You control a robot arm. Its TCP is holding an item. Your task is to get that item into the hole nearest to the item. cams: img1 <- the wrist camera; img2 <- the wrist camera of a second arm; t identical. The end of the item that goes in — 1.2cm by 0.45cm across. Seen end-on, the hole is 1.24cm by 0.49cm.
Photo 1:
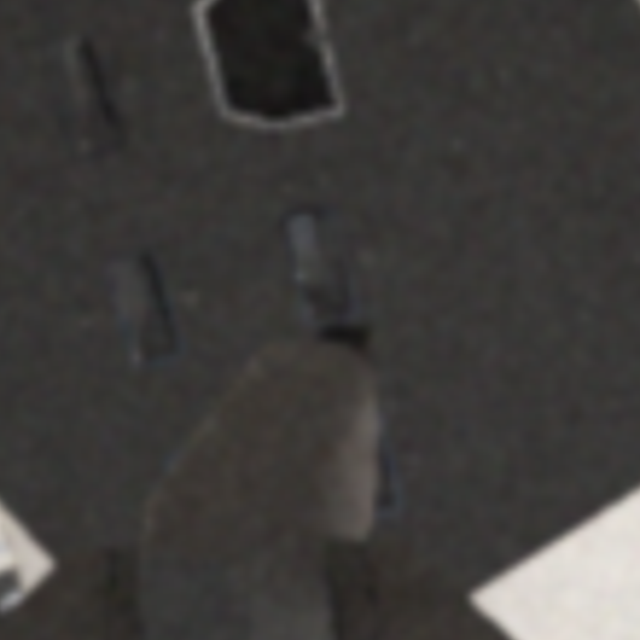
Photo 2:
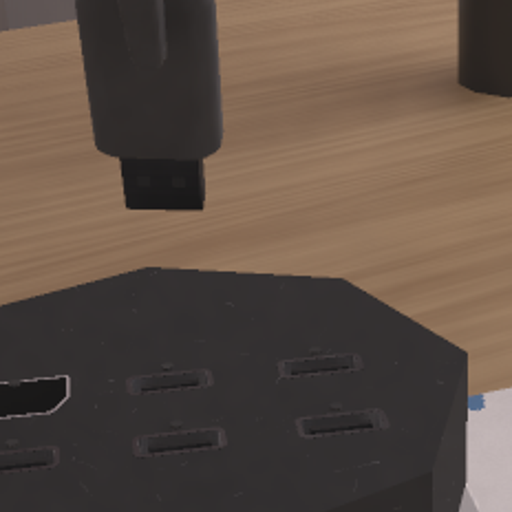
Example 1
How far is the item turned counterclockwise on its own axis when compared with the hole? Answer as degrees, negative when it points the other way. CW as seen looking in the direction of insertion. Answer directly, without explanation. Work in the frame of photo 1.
-13

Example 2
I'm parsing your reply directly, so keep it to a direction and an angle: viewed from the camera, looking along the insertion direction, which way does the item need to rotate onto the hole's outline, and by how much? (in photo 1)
counterclockwise 13°

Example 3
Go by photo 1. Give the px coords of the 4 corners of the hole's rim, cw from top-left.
x=286, y=219, x=329, y=209, x=354, y=312, x=311, y=322

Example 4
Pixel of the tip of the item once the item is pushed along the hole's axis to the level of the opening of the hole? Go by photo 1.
x=325, y=283

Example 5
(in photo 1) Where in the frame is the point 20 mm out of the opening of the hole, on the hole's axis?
x=334, y=324

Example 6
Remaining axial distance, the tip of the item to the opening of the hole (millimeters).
31.3 mm

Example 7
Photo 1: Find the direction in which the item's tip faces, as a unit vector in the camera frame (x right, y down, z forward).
[0.31, -0.52, 0.80]

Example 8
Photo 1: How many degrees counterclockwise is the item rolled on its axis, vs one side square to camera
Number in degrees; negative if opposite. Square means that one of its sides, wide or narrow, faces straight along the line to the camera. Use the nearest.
27

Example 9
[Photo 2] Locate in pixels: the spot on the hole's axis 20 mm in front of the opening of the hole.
x=159, y=270

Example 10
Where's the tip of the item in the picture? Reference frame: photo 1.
x=349, y=385

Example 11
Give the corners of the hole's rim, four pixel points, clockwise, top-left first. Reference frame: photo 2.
x=131, y=379, x=205, y=371, x=208, y=384, x=132, y=393

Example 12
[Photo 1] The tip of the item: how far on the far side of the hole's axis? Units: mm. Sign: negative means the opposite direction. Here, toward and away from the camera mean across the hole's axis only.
2.1

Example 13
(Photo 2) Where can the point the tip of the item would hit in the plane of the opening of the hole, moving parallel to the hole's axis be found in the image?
x=182, y=380

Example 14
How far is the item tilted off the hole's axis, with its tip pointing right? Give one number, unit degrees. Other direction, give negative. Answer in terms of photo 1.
19

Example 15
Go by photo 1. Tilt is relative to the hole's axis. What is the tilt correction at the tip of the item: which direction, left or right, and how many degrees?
Left, 19°

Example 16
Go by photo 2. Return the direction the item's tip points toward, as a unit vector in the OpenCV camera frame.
[0.00, 0.70, 0.71]

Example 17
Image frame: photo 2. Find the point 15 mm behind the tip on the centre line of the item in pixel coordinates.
x=158, y=122

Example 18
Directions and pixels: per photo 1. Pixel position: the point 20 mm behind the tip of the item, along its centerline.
x=289, y=486

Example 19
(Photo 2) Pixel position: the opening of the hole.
x=169, y=382

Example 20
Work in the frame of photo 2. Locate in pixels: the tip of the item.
x=166, y=201

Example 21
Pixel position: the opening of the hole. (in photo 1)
x=320, y=266
